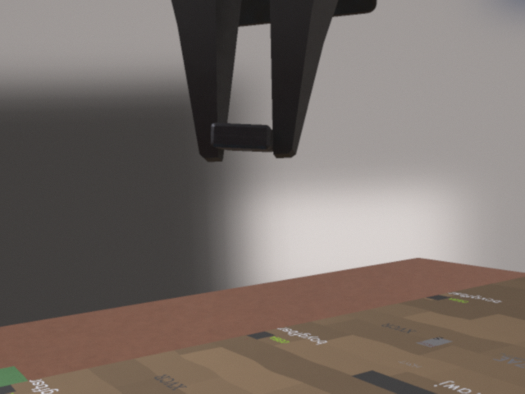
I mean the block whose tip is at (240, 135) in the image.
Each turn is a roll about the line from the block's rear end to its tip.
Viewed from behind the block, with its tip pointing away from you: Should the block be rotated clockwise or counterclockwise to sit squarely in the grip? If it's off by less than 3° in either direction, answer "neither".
Clockwise

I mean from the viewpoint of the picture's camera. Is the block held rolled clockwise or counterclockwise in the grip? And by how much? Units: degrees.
5° clockwise

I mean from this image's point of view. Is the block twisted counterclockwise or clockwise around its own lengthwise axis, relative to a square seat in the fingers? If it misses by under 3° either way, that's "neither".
Clockwise

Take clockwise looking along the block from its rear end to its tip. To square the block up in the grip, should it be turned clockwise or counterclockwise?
Clockwise
